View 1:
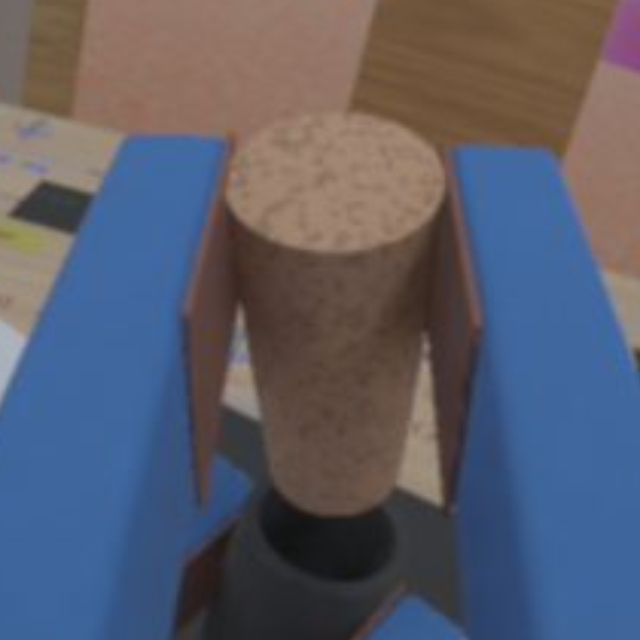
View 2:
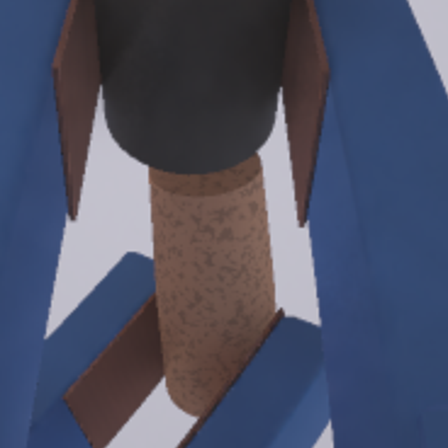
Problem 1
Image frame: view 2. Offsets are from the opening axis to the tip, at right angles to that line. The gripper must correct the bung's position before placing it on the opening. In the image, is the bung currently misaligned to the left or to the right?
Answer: To the right
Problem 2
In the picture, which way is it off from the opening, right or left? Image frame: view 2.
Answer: right
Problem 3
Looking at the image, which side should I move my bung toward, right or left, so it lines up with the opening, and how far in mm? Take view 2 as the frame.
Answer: Left, 2.2 mm
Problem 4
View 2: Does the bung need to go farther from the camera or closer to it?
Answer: Farther from the camera, by 0.7 mm.
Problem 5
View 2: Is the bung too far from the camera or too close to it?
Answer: Too close to the camera, by 0.7 mm.
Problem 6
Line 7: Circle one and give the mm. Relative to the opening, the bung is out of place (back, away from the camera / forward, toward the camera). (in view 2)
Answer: Forward, toward the camera, 0.7 mm
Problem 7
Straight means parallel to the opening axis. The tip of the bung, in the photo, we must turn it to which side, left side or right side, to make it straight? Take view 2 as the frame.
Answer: right
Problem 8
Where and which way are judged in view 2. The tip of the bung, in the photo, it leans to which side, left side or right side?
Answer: left
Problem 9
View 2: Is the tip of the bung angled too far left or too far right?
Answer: Too far left
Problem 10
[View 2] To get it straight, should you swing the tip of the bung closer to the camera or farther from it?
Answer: closer
